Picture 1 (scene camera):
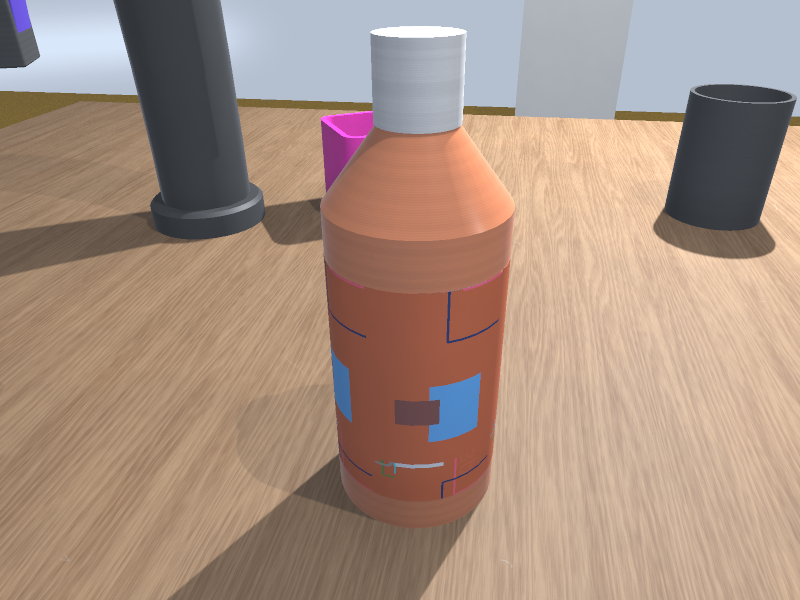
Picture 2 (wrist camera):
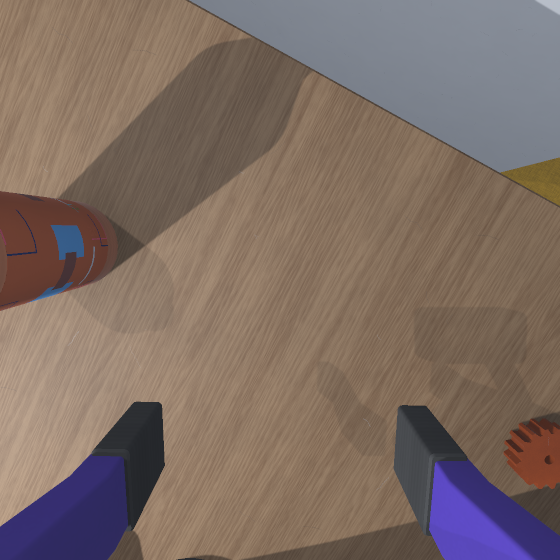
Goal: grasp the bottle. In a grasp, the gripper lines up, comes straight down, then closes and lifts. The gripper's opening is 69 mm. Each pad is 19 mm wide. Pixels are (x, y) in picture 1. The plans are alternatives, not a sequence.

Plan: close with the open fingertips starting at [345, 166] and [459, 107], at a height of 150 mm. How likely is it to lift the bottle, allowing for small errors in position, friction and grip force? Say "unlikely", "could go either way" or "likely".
could go either way

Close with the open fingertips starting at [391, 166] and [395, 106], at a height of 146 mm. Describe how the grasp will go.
It's held firmly, and lifts cleanly.

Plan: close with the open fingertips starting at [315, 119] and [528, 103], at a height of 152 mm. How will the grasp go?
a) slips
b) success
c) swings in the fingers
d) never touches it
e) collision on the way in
b

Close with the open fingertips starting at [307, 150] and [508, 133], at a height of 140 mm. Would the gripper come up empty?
No

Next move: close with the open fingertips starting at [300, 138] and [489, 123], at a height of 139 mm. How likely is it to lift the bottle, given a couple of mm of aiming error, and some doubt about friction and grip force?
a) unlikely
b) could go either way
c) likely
a

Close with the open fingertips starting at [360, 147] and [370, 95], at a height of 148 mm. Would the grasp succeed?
No
